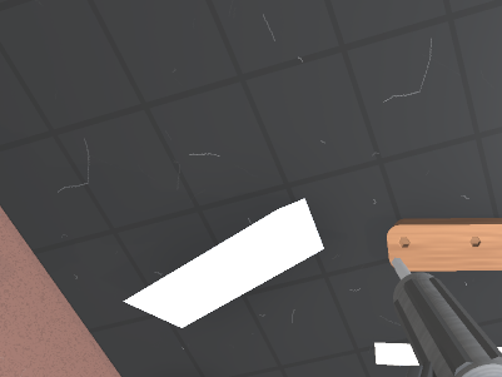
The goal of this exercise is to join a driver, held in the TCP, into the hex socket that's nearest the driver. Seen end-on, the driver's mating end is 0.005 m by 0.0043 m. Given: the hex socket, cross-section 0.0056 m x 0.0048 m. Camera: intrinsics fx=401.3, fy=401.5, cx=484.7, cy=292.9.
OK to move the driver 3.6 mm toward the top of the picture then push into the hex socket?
No. Swing the driver's rear end 22° left, pivoting on its leading end. Roll it 11° counterclockwise, as seen from its rear end. Then make that move, and push it straight in.
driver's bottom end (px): (396, 262)
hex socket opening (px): (403, 242)
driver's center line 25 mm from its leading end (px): (407, 279)
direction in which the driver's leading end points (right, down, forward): [-0.37, -0.35, 0.86]
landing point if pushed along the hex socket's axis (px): (404, 249)
